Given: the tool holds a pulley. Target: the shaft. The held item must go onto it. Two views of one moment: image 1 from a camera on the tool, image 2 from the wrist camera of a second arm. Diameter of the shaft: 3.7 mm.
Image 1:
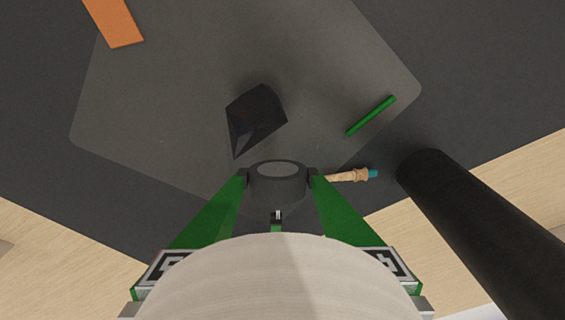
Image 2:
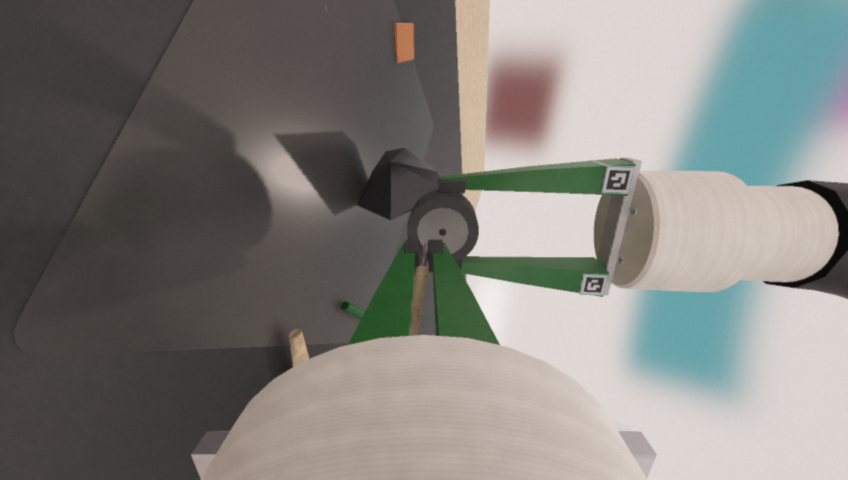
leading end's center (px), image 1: (278, 191)
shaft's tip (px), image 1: (278, 209)
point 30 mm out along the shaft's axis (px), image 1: (277, 181)
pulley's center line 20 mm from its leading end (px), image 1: (277, 170)
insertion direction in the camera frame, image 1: [0.00, 0.94, 0.34]
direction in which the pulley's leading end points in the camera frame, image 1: [0.01, 0.95, 0.32]
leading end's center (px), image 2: (442, 232)
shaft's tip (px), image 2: (426, 245)
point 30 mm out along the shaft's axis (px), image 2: (429, 228)
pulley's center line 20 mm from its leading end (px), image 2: (443, 222)
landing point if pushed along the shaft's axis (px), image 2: (441, 246)
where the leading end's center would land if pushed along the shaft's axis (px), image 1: (278, 215)
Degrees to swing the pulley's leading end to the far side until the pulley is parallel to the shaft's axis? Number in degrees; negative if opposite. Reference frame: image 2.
-1
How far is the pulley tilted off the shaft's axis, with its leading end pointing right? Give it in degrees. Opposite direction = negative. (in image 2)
1
